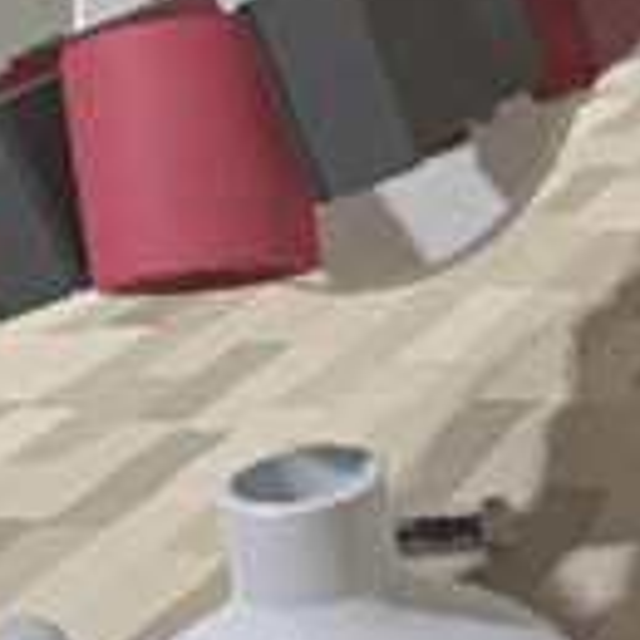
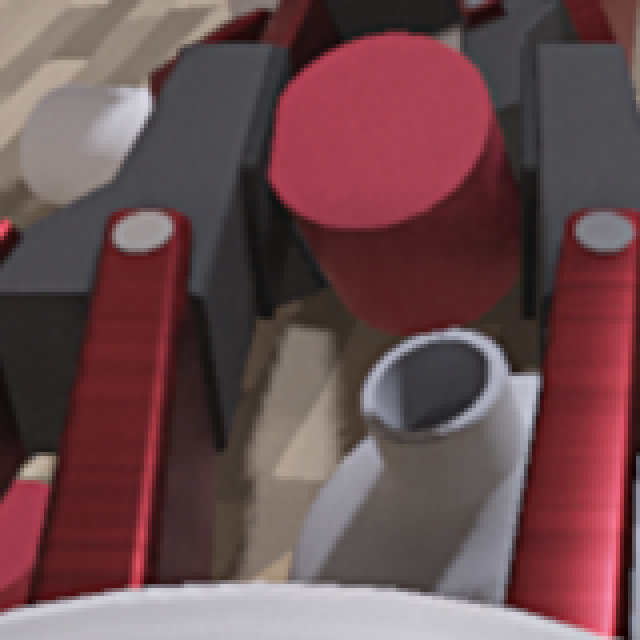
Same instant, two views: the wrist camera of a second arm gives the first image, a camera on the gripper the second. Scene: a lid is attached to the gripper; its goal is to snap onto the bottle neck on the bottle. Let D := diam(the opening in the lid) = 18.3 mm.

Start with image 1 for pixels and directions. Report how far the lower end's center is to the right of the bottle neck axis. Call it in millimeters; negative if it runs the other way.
-5.0
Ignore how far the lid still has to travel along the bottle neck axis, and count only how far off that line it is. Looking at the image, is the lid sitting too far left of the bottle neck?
Yes
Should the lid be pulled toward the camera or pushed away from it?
pulled
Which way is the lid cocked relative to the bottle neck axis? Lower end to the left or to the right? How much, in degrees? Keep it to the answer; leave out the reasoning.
Left, 3 deg
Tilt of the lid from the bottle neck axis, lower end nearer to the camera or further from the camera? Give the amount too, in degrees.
Nearer, 21 deg
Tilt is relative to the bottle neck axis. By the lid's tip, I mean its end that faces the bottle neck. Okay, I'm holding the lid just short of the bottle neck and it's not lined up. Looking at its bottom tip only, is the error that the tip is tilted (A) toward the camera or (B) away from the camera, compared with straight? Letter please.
A
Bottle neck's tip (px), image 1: (299, 475)
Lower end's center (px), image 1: (209, 281)
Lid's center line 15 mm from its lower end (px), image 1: (187, 122)
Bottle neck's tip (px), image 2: (431, 382)
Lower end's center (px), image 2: (429, 241)
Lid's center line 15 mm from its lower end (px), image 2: (394, 165)
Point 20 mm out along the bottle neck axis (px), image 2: (381, 248)
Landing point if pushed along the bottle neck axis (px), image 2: (477, 379)
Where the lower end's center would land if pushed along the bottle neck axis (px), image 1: (247, 476)
